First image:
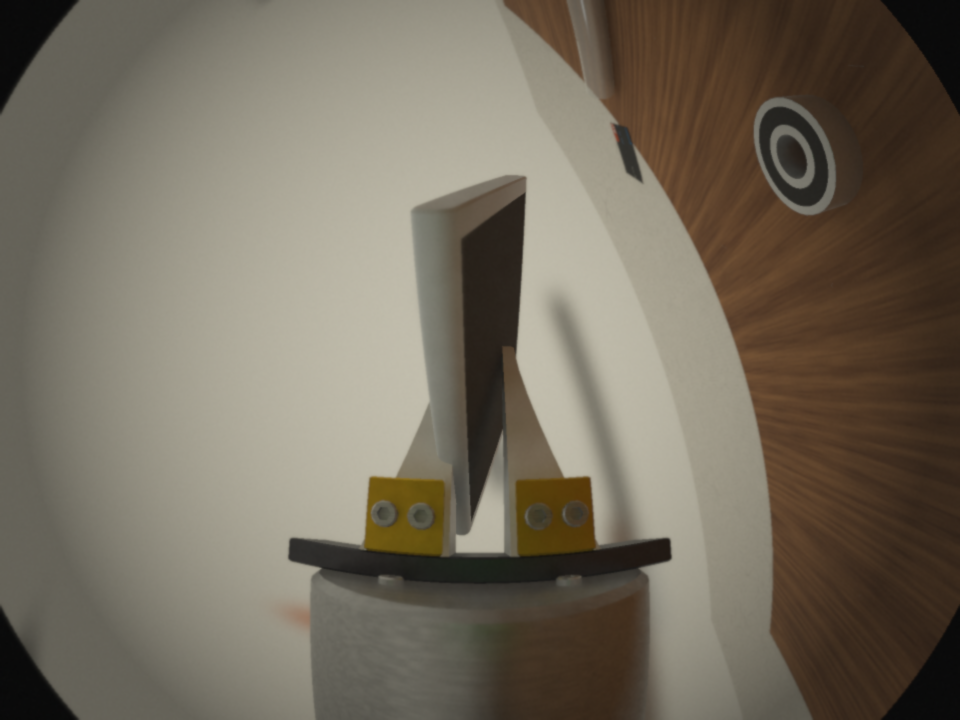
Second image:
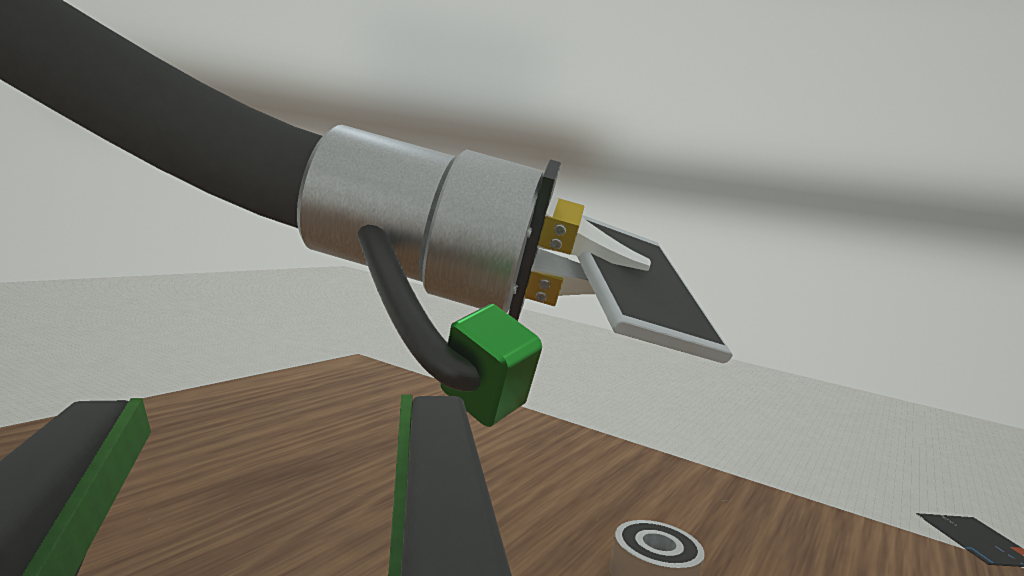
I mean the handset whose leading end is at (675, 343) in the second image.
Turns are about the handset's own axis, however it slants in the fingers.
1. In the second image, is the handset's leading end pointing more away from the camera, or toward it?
Toward
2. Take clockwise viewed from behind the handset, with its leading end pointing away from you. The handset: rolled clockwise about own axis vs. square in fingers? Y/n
No
